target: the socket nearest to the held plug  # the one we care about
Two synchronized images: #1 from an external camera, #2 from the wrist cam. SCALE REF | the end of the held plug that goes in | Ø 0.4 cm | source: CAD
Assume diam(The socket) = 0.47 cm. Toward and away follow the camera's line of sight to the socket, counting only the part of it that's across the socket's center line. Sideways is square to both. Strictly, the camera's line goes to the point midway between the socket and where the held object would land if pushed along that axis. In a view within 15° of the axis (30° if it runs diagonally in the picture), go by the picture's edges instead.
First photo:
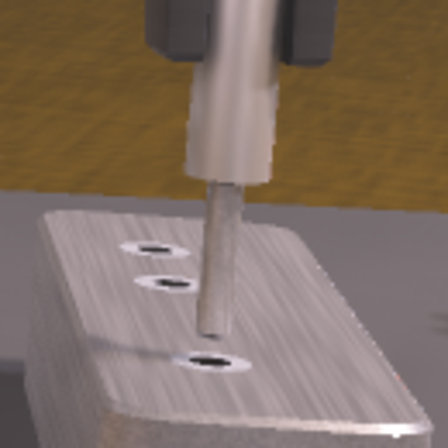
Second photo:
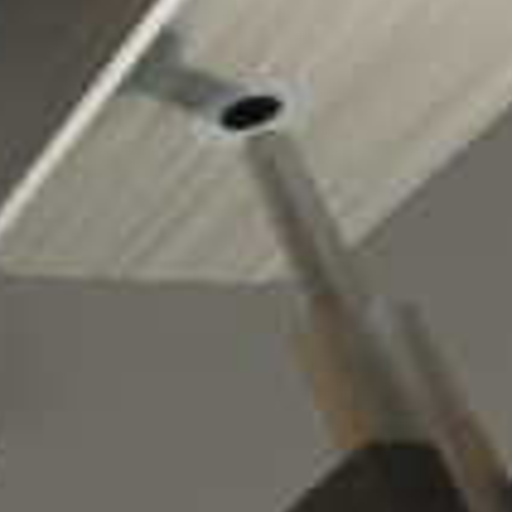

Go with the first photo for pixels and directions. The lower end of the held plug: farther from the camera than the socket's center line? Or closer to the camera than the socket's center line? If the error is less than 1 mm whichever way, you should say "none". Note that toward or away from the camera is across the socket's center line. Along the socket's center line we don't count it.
none
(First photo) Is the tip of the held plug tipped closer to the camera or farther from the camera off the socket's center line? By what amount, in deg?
0°
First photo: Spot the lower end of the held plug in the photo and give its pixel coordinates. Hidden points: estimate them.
(211,336)
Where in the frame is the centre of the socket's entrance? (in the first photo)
(210,361)
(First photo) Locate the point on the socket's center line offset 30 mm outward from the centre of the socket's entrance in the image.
(234,93)
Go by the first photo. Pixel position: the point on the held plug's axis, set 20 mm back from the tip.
(228,158)
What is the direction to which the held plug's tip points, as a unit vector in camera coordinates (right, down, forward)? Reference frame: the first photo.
[-0.10, 0.96, 0.26]
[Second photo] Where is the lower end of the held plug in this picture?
(263,140)
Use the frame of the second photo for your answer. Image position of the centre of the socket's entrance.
(250,112)
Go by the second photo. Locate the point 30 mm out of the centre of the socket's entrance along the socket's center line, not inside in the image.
(405,443)
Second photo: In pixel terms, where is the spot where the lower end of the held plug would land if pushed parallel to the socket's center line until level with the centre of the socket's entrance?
(250,112)
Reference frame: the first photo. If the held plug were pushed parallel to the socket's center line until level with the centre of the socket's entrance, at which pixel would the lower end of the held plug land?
(209,361)
